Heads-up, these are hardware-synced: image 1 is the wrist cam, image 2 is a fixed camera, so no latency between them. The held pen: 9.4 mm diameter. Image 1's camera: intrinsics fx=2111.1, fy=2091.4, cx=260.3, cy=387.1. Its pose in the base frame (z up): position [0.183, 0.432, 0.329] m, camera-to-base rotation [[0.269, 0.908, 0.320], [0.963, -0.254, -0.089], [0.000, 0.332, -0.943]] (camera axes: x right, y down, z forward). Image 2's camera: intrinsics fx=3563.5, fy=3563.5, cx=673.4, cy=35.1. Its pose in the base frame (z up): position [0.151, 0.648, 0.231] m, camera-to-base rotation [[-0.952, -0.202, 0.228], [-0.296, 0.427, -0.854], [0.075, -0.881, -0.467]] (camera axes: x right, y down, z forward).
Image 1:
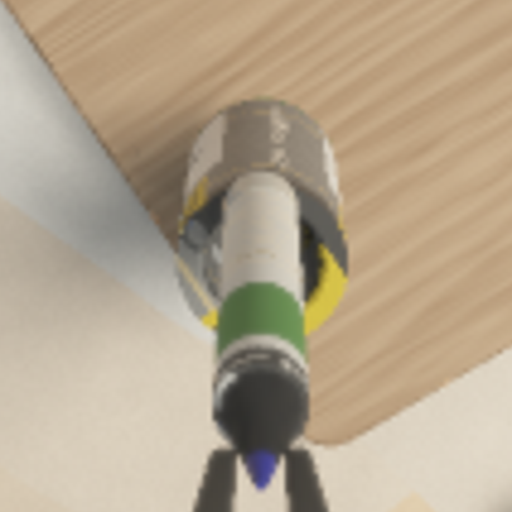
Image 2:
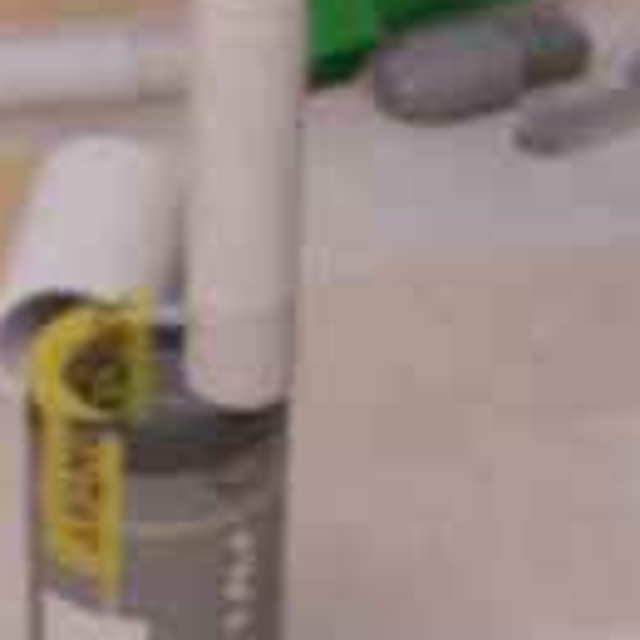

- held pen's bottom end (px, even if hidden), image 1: (260, 204)
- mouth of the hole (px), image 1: (262, 265)
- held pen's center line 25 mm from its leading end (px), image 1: (260, 255)
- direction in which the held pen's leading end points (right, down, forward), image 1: [0.00, -0.33, 0.94]
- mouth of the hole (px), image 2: (158, 365)
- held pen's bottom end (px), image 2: (240, 384)
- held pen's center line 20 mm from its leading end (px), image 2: (245, 181)
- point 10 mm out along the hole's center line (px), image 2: (159, 266)
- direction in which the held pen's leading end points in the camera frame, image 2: [-0.08, 0.88, 0.47]
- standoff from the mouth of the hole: 1.6 mm
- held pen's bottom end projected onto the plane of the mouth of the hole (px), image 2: (240, 400)
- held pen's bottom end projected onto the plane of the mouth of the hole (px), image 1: (260, 201)
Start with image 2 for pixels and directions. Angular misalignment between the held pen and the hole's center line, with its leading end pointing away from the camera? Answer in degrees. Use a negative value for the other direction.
0
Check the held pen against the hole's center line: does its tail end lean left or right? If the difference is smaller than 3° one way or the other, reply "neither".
neither
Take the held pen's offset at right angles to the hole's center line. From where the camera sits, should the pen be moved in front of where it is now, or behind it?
behind
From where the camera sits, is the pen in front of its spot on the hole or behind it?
in front
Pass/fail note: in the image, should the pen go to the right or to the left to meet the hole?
To the left
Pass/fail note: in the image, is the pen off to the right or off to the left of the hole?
Off to the right
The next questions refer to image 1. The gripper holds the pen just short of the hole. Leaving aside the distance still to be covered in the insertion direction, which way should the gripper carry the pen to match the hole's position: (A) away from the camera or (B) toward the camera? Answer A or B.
A
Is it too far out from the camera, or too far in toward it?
Too far in toward the camera, 8.8 mm.
